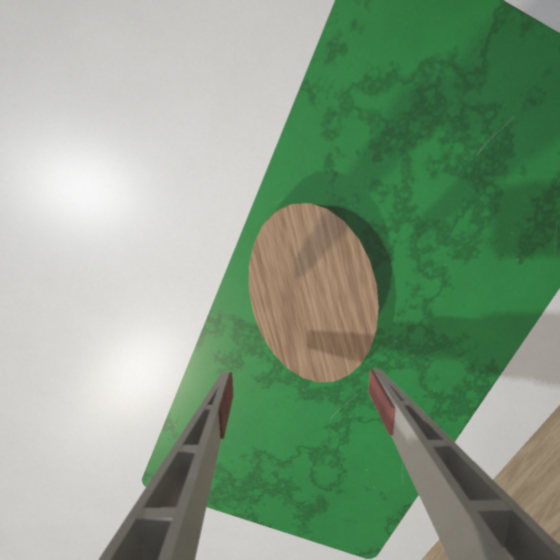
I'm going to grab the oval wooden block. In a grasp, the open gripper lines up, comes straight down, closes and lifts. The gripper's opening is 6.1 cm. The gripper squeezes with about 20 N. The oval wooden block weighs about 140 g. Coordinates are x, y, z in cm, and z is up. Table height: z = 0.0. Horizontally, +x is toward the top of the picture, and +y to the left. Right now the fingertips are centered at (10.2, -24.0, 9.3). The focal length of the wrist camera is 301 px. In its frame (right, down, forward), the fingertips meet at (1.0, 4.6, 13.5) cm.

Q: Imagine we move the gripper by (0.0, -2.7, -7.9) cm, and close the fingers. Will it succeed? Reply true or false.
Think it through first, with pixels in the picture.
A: Open fingertips: (287, 319) and (373, 318)
Their height above the table: 1.4 cm
Way in: a finger hits the oval wooden block at (286, 320).
Answer: false

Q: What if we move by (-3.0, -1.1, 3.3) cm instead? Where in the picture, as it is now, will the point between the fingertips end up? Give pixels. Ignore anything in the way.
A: (336, 504)

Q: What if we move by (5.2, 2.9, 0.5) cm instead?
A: (229, 272)

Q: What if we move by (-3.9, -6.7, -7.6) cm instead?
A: (384, 369)

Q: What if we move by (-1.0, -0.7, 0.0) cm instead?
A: (315, 400)

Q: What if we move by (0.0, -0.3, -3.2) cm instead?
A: (301, 349)

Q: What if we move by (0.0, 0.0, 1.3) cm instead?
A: (303, 399)

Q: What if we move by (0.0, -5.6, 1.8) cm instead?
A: (448, 407)

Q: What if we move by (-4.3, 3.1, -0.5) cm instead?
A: (236, 454)
